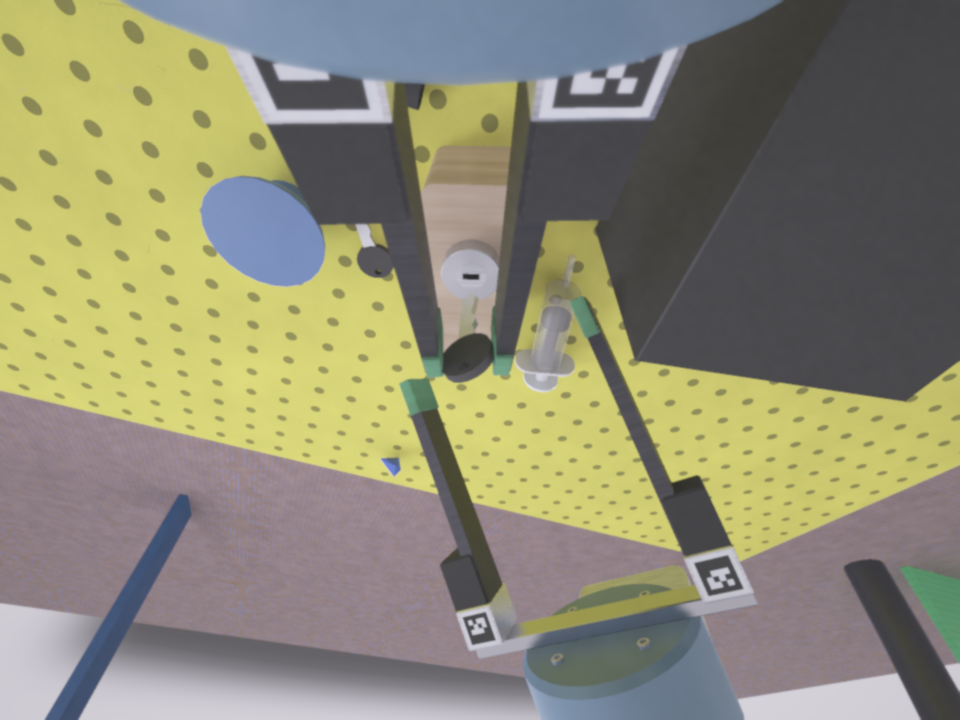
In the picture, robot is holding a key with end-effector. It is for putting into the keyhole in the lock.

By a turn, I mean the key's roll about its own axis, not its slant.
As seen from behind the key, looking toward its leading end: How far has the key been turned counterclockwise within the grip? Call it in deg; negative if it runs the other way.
27
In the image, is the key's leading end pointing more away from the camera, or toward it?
away
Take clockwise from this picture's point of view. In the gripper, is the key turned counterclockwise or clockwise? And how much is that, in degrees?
counterclockwise, 27 deg
